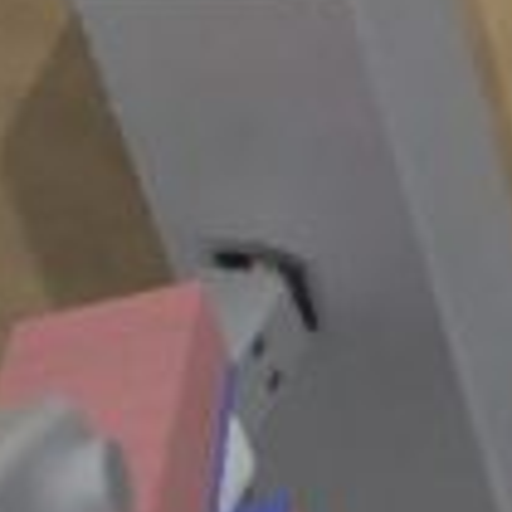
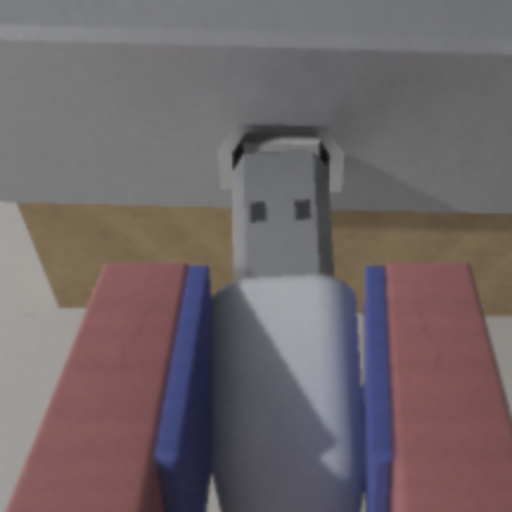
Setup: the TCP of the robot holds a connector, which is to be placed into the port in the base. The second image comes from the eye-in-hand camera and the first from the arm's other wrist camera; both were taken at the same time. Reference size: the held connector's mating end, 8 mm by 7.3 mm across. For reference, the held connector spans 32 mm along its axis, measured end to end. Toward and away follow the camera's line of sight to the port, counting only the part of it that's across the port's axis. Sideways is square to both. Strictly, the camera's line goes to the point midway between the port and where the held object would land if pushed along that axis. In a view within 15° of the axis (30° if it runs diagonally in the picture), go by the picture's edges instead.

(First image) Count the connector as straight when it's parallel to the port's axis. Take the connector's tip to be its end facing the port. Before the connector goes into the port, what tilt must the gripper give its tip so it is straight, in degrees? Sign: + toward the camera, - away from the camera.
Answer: -4°
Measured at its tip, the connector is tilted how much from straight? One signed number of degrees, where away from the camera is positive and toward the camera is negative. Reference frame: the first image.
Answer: -4°
